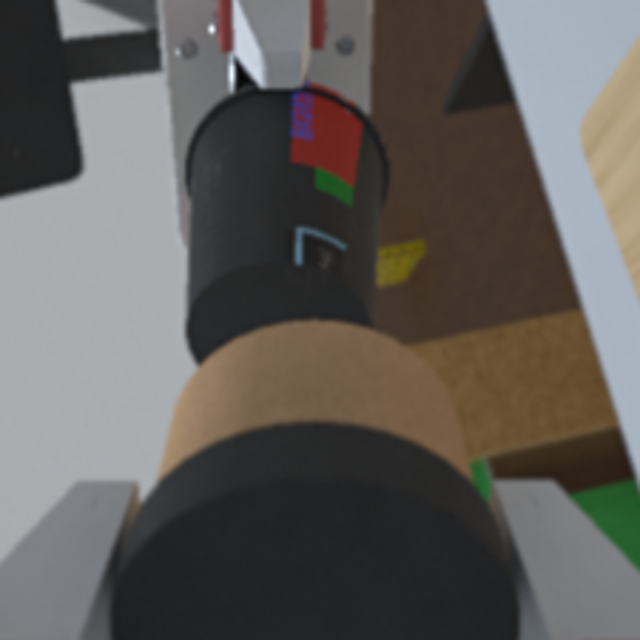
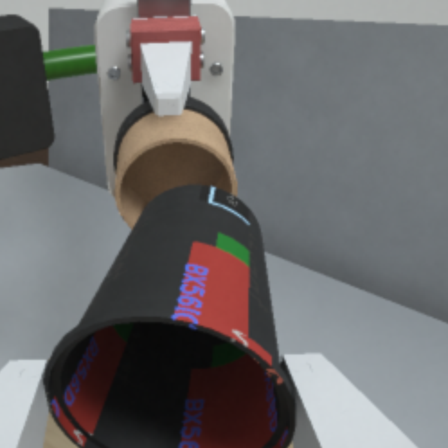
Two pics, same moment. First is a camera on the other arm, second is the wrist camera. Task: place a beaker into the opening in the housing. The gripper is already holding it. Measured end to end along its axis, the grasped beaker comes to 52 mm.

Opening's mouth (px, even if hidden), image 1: (314, 444)
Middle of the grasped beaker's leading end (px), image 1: (279, 337)
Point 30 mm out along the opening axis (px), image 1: (314, 325)
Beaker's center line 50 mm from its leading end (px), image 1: (287, 178)
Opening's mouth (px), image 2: (175, 194)
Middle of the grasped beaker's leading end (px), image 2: (197, 240)
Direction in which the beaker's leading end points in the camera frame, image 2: [0.19, -0.57, 0.80]
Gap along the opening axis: 33.1 mm
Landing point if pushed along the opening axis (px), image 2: (189, 176)
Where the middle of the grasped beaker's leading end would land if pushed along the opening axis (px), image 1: (270, 469)
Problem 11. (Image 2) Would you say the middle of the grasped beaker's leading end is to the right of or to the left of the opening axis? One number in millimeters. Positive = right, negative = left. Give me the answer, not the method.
4.5
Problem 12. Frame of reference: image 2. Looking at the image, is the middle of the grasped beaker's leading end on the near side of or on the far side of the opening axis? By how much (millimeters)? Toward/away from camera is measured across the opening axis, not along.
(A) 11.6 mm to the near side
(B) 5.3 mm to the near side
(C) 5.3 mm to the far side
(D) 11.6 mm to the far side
B
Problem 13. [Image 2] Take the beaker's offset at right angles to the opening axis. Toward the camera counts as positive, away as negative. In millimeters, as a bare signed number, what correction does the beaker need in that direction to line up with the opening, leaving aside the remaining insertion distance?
-5.3
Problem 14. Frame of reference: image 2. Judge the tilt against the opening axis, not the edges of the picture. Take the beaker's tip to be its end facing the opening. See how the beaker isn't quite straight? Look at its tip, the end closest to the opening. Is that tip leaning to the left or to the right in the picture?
Right
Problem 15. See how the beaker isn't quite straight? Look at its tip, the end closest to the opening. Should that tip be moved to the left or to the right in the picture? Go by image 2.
Left
